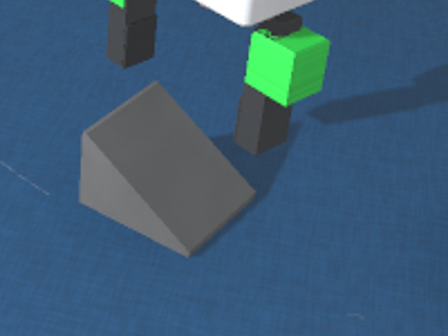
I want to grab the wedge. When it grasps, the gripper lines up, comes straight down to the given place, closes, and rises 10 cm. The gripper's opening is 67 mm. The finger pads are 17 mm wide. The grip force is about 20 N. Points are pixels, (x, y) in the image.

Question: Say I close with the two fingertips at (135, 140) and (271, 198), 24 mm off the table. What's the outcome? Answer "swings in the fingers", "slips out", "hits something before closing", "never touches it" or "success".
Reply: hits something before closing
